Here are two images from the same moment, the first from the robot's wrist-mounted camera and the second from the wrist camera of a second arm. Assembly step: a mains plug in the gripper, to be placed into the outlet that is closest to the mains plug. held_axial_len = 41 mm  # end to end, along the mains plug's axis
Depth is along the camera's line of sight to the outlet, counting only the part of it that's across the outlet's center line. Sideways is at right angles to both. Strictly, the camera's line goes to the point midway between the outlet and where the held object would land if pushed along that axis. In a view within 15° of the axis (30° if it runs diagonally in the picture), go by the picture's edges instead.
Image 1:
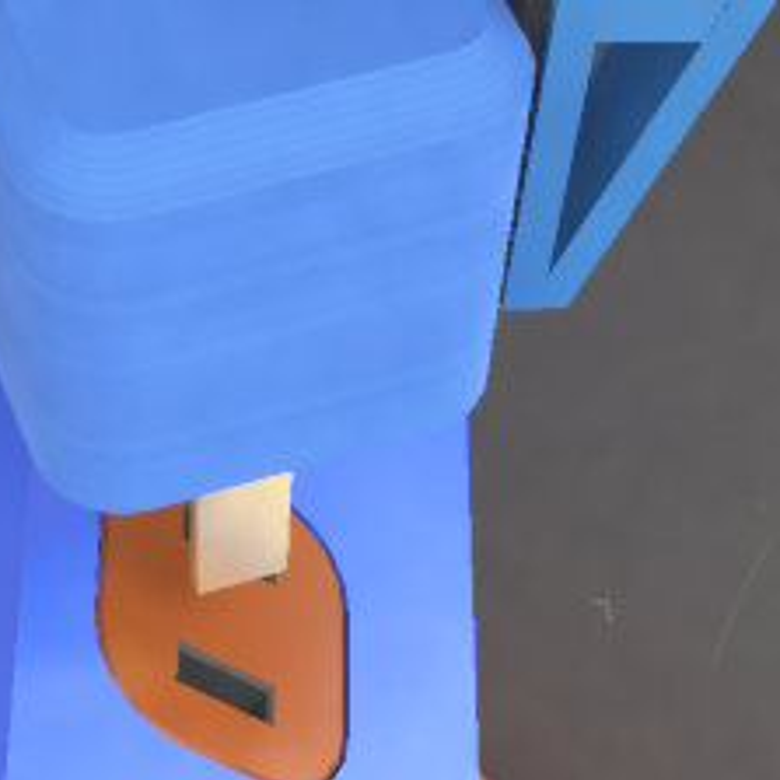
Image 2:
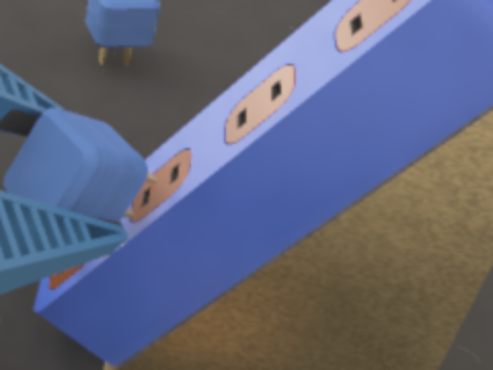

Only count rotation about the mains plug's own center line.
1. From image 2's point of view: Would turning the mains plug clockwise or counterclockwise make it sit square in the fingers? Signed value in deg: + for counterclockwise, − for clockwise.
-19
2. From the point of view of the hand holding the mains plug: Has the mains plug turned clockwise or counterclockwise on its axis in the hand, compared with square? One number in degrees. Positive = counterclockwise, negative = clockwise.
19
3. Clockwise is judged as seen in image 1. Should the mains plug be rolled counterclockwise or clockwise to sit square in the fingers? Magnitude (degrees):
19 deg clockwise
